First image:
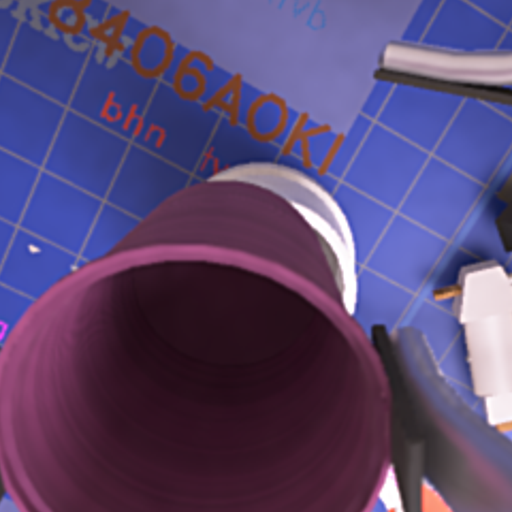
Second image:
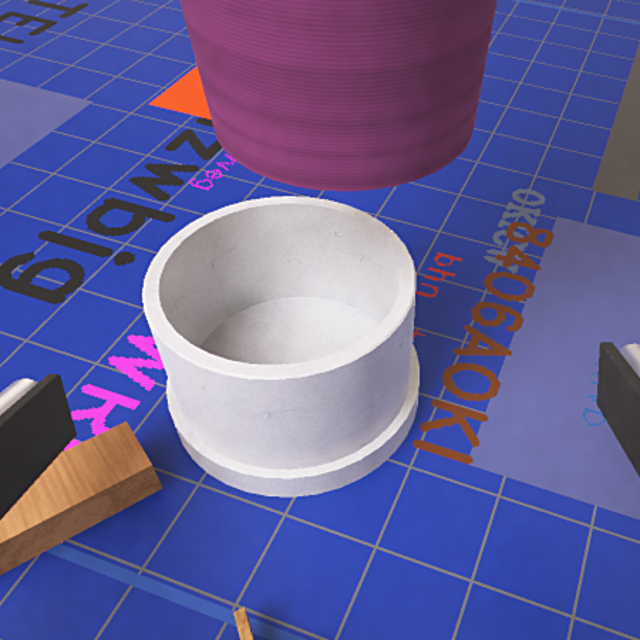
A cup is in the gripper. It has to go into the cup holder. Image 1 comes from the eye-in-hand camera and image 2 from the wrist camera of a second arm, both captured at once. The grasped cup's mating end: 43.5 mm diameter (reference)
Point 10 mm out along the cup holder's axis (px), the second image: [276, 233]
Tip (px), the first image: [228, 278]
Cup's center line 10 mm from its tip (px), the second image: [343, 56]

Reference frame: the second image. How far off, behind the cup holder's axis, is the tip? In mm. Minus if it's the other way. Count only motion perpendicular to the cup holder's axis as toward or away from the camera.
5.6
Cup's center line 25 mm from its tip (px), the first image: [219, 319]
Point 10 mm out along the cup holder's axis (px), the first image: [257, 305]

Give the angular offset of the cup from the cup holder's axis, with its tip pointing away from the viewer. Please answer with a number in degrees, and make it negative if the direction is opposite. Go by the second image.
0

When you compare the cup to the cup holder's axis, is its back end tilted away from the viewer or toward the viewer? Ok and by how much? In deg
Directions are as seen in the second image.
0 degrees
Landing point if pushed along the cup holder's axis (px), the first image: [236, 242]
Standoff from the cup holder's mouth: 29.7 mm
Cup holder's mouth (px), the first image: [259, 292]
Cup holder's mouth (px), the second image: [282, 274]
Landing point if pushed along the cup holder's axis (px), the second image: [350, 251]
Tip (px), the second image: [345, 115]

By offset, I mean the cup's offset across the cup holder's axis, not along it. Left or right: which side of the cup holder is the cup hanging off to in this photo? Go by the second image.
right
